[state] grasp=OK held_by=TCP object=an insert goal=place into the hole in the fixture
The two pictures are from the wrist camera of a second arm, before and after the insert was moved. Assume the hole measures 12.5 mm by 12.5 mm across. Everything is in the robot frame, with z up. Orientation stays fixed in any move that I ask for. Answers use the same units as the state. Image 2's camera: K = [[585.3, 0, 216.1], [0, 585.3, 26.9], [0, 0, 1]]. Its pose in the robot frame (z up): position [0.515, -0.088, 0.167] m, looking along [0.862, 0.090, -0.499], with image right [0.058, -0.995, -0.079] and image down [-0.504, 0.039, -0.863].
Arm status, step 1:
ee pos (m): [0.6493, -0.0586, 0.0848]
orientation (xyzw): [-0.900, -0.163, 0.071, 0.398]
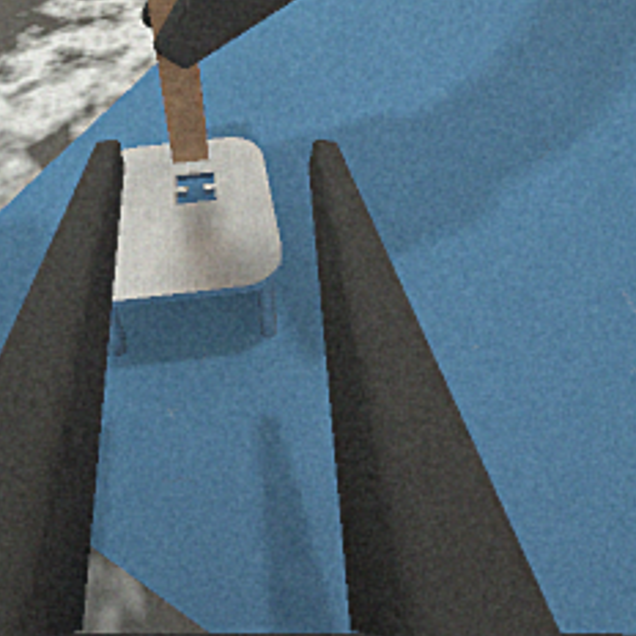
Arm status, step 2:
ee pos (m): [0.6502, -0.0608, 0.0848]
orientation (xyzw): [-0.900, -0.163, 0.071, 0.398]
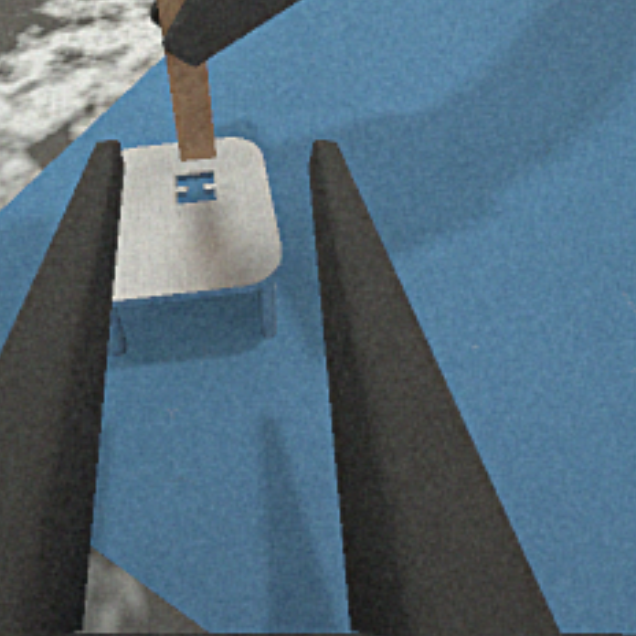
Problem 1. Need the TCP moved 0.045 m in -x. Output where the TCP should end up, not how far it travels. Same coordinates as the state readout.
[0.6052, -0.0608, 0.0848]
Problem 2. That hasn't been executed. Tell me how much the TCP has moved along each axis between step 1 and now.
[0.0009, -0.0022, 0.0000]
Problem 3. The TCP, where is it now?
[0.6502, -0.0608, 0.0848]
